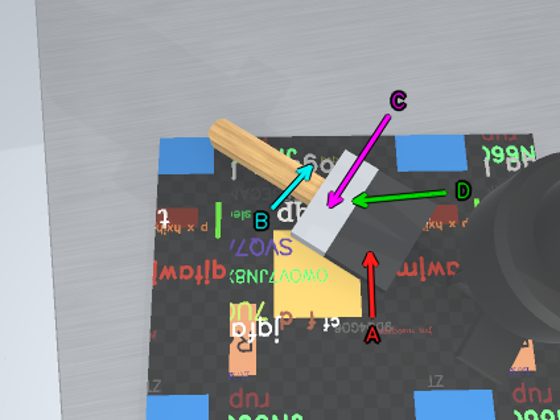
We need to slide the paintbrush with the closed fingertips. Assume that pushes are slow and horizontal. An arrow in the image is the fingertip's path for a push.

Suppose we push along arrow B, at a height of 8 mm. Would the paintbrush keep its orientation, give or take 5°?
No.
